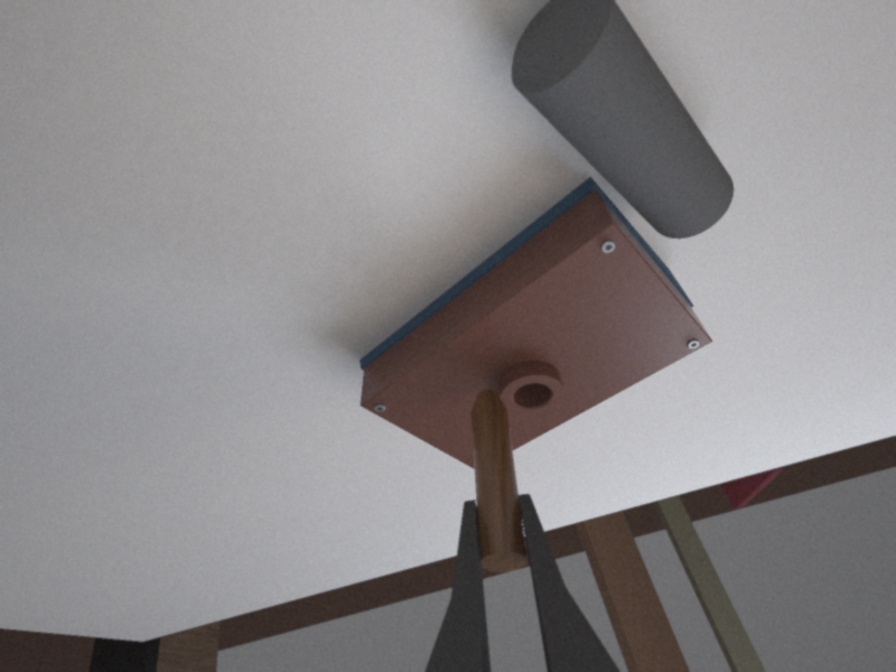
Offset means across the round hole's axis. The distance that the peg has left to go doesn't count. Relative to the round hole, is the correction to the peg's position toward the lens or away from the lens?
Away from the lens
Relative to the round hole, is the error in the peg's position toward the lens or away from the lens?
Toward the lens
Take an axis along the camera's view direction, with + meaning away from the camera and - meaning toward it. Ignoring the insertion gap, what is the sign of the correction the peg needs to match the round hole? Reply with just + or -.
+
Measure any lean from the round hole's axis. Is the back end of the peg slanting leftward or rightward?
It slants leftward.
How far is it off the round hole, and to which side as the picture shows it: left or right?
16.0 mm to the left
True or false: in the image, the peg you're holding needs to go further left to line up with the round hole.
False
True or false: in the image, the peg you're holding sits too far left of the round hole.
True
